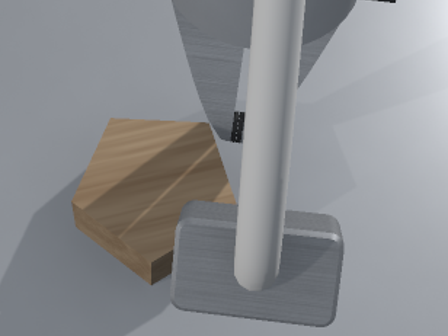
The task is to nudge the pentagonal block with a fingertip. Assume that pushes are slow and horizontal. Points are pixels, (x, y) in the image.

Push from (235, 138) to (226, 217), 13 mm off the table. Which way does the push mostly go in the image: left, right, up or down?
down

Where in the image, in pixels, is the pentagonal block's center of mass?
(155, 194)

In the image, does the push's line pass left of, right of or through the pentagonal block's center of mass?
Right of it

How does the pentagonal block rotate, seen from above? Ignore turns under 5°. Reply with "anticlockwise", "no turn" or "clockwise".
clockwise
